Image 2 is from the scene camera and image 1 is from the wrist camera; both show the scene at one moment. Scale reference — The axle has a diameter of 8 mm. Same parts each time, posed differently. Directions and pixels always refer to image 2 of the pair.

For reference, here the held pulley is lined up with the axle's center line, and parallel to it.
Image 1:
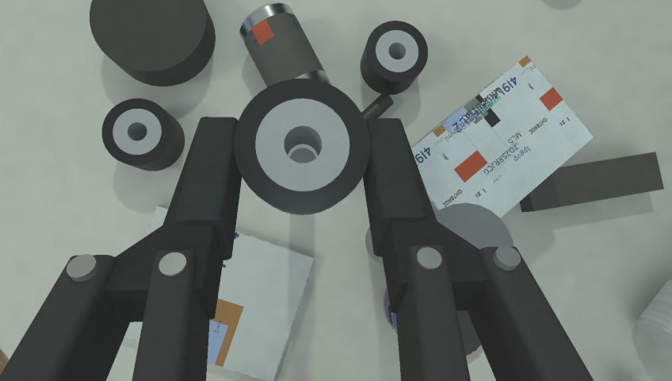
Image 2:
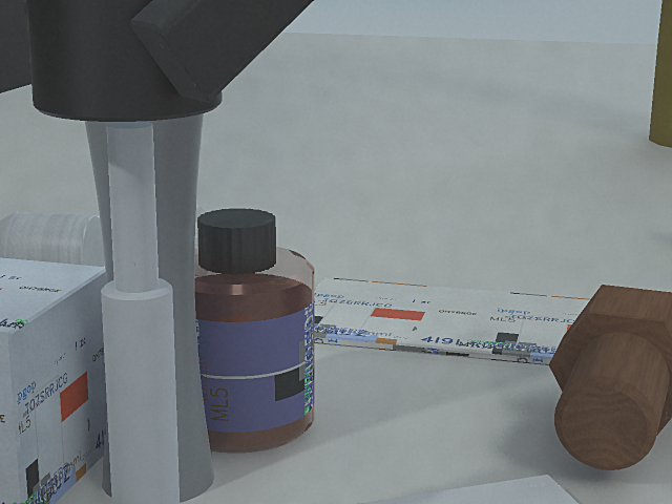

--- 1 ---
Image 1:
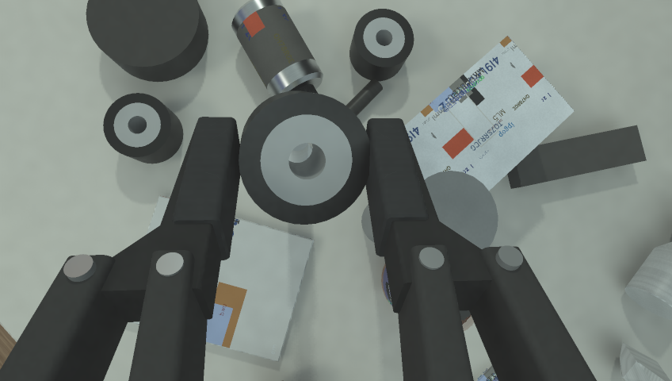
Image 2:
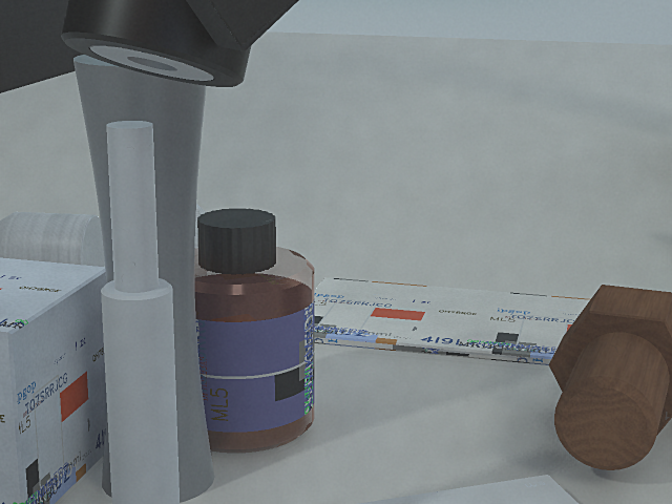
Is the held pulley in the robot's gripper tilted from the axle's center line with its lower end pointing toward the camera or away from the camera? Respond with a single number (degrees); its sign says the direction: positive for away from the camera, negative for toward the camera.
-15
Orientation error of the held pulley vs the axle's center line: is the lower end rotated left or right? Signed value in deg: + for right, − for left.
-15
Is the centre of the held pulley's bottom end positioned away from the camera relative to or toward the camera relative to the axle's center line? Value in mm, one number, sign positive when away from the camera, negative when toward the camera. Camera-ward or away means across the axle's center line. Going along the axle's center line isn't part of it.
2.4

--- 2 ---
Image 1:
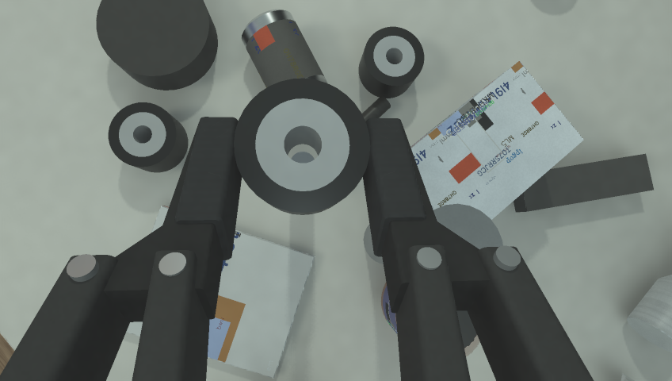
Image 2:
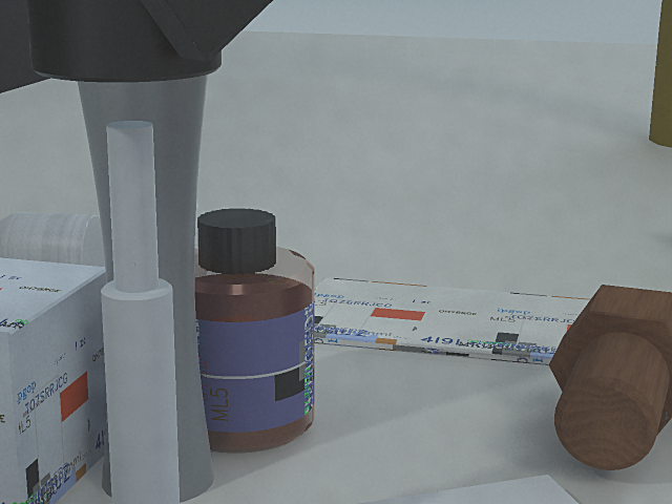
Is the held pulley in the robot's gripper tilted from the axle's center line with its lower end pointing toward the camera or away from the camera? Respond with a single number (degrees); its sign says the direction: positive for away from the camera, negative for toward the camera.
0
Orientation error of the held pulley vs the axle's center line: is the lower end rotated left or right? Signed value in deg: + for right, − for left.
0
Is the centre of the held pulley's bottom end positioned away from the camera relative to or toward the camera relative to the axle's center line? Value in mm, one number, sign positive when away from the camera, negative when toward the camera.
0.1

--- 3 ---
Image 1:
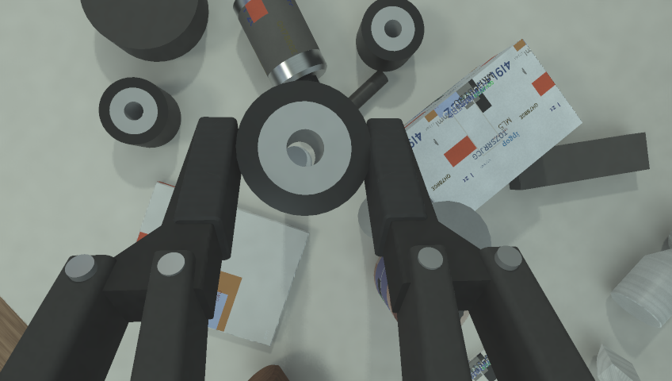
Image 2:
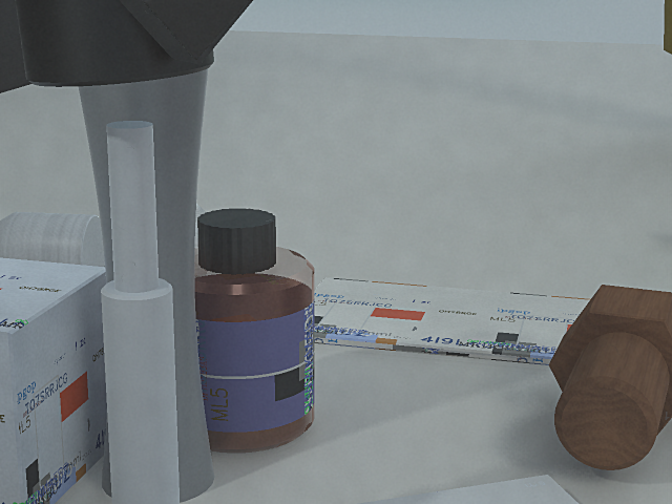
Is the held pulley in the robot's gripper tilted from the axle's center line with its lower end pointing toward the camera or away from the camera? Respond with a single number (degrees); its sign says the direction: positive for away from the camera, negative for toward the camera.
-2
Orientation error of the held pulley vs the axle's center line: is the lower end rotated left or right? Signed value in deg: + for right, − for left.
4
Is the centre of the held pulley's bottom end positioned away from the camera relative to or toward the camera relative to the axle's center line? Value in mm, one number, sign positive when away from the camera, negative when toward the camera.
1.5

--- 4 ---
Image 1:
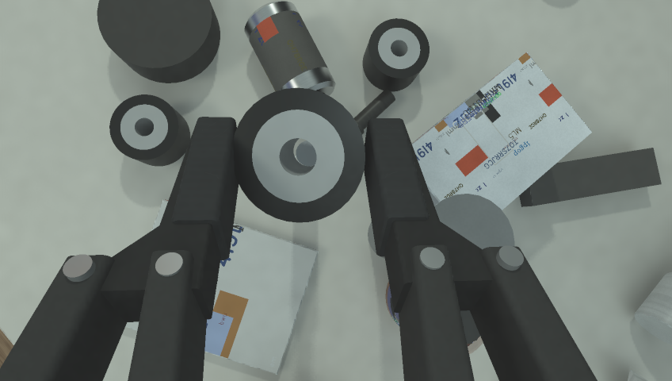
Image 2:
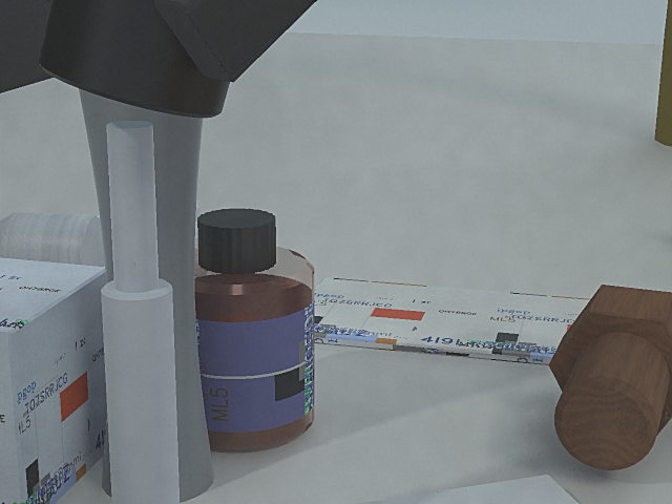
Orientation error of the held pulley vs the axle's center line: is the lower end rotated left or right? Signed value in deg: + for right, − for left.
-17
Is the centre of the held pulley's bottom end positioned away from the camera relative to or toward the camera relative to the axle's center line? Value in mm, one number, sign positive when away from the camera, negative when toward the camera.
0.0
